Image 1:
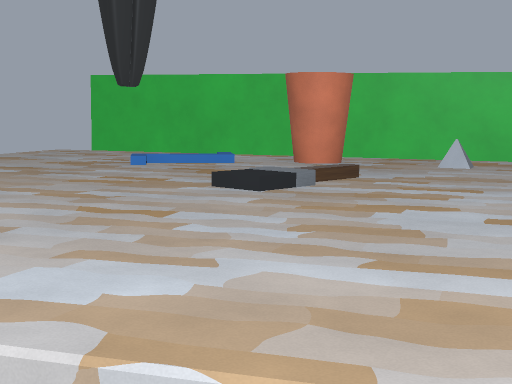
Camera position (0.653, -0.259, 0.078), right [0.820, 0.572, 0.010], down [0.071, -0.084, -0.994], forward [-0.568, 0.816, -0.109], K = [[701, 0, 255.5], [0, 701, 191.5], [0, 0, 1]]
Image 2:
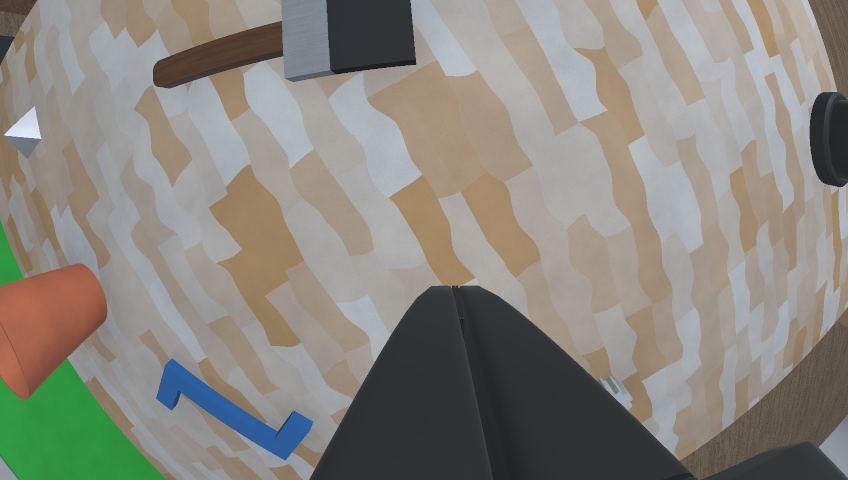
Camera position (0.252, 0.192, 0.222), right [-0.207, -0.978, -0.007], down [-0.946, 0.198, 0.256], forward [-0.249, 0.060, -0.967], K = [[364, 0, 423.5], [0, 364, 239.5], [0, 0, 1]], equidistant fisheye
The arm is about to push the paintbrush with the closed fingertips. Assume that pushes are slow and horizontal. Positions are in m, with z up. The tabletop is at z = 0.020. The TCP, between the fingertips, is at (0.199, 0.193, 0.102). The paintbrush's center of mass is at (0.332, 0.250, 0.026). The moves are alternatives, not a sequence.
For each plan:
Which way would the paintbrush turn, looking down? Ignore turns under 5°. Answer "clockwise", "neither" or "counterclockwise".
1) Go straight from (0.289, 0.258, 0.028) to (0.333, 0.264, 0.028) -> clockwise
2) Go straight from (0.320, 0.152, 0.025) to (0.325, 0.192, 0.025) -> neither
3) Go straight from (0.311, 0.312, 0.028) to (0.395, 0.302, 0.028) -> clockwise
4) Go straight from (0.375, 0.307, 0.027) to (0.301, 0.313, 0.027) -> counterclockwise
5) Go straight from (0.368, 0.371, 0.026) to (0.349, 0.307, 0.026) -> neither
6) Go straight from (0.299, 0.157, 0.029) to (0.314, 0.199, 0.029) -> neither
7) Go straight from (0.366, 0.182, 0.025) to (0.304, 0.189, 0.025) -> clockwise
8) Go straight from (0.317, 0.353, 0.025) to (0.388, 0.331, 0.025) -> clockwise
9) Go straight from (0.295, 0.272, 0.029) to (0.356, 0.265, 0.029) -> clockwise
